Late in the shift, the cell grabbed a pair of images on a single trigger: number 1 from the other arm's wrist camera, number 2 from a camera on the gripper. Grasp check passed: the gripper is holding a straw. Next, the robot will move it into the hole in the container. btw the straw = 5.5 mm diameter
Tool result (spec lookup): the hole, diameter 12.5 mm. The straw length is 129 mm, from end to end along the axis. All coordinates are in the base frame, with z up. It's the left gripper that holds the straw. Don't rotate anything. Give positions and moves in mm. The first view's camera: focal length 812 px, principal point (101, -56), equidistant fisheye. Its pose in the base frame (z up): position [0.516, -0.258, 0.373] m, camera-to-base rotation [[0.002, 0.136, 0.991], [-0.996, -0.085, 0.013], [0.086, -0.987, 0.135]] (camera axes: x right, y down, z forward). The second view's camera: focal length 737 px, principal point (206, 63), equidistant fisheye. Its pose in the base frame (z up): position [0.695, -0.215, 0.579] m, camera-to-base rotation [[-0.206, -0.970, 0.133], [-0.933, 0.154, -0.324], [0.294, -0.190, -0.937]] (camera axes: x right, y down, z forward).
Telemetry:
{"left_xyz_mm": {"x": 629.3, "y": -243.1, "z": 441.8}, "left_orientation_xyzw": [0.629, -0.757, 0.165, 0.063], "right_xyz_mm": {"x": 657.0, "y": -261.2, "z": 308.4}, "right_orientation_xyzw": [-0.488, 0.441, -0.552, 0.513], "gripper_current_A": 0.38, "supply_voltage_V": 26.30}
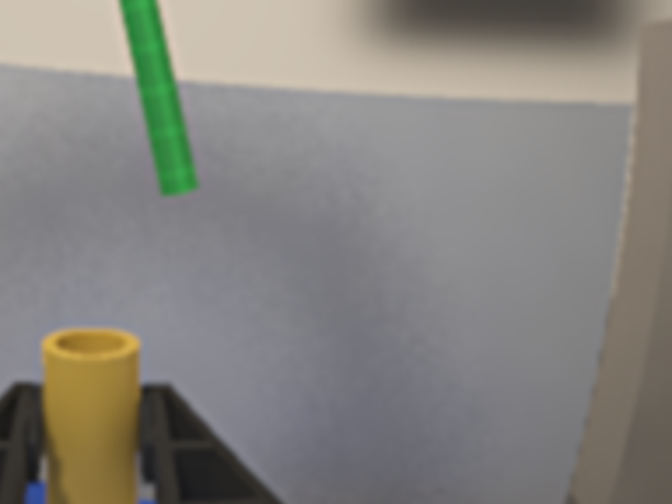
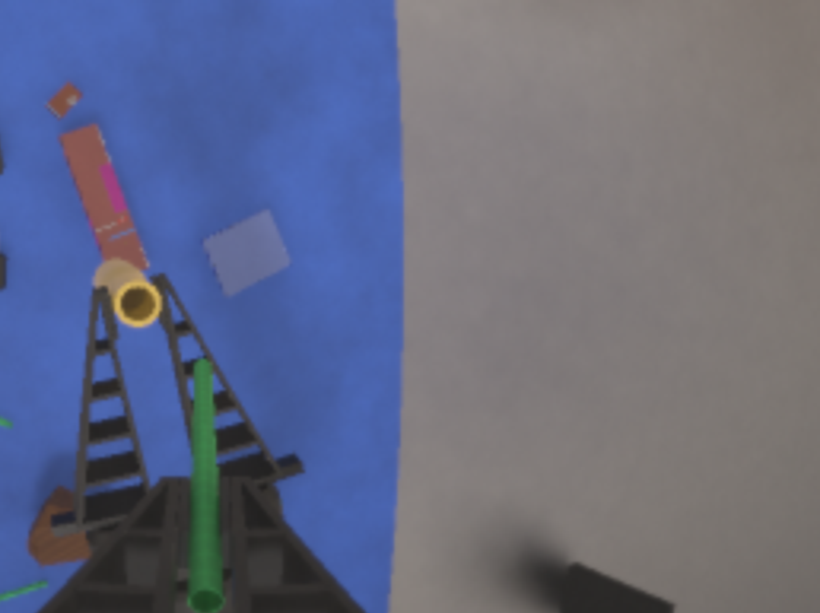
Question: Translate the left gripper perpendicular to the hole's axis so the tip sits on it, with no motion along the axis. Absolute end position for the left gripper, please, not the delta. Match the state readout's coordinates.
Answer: {"x": 649.8, "y": -230.2, "z": 440.3}
